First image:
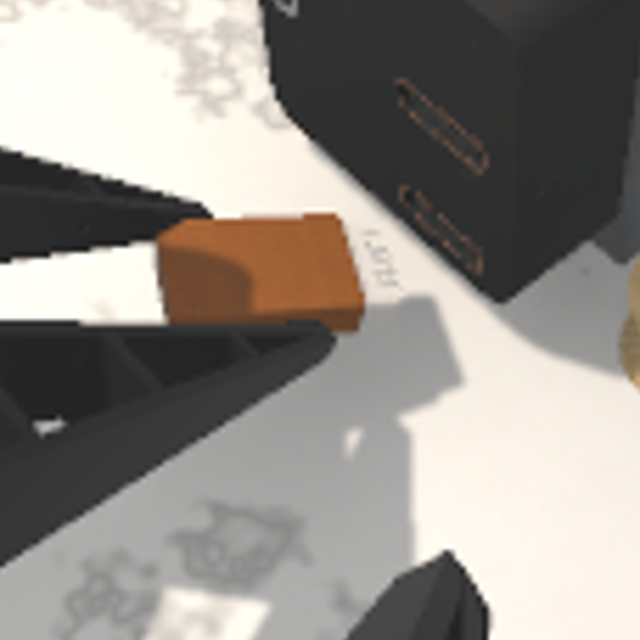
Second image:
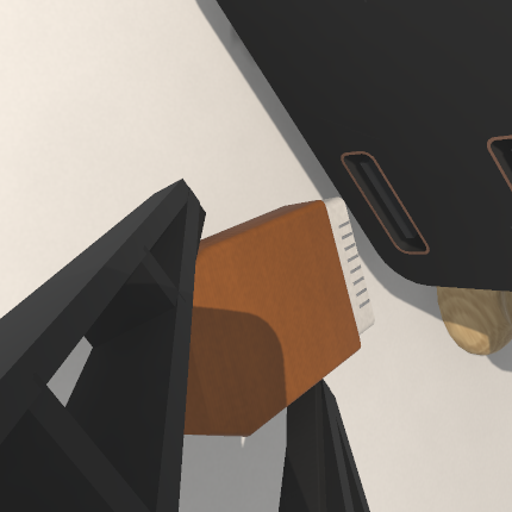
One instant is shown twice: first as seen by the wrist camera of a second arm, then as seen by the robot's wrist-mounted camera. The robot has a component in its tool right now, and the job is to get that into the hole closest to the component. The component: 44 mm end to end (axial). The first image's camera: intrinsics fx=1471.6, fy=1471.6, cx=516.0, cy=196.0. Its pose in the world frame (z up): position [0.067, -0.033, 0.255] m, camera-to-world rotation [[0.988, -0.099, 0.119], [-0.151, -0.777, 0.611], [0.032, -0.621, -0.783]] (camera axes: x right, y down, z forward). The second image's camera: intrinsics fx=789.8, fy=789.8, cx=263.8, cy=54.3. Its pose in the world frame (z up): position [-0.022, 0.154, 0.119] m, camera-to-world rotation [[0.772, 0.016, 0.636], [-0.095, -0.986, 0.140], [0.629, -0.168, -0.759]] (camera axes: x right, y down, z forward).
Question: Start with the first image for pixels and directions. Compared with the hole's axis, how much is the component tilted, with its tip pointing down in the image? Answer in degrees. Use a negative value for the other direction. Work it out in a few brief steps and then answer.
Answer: Tip at [387, 269]
30 mm back along its center line: [235, 279]
If it were straight, that would be at [265, 357]
The difference has a component of 80.8 px up in the image
At about 5.31 px/mm, that's 80.8 / 5.31 = 15.2 mm
Its rear end leans asin(15.2 / 30) = 30° that way, so its tip points down in the image
Final answer: +30
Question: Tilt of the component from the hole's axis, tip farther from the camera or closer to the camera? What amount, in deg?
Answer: 0°
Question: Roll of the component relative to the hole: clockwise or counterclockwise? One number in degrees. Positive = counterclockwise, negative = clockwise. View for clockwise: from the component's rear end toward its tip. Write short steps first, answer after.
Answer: Across its tip, its midline runs from [374, 228] to [401, 312]
Matched to the hole, that would run from [374, 228] to [401, 312]
So it's rolled about 0°
Final answer: 0
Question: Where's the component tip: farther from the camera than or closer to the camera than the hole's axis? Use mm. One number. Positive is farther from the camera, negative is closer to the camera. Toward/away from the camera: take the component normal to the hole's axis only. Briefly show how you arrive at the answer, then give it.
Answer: The first image: tip at [387, 269], hole at [441, 229]
The second image: tip at [344, 261], hole at [385, 204]
Let g be the gap along the axis, d the offset away from the first image's camera, and s the offset downward in the first image
s ≈ 0.3 mm
In the first image it looks 13.3 mm out along the axis: 0.92 g + 0.4 d = 13.3
In the second image it looks 0.3 mm across the axis (right is positive): -0.9 d + 0.43 s = 0.3
Solving: g = 14.5 mm, d = -0.2 mm
Final answer: -0.2
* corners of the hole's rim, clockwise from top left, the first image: [403, 185], [480, 252], [479, 273], [404, 206]
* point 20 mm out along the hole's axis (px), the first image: [364, 283]
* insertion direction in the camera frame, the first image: [0.73, -0.52, 0.45]
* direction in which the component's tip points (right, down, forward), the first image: [0.92, -0.04, 0.39]
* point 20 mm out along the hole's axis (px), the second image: [326, 283]
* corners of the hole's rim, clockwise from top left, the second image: [340, 155], [368, 152], [430, 252], [400, 251]
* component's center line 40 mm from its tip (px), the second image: [193, 349]
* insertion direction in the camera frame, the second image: [0.58, -0.55, 0.60]
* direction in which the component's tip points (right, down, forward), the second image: [0.57, -0.07, 0.82]
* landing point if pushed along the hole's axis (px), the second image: [386, 205]
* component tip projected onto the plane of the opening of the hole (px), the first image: [442, 230]
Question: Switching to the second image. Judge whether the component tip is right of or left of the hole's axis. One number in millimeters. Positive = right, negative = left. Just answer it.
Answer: +0.3
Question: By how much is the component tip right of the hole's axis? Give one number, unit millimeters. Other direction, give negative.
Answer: +0.3
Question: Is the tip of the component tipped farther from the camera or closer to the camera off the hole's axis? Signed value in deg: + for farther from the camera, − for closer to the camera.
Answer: +28
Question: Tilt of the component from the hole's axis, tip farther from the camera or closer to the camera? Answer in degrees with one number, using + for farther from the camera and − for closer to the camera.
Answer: +28
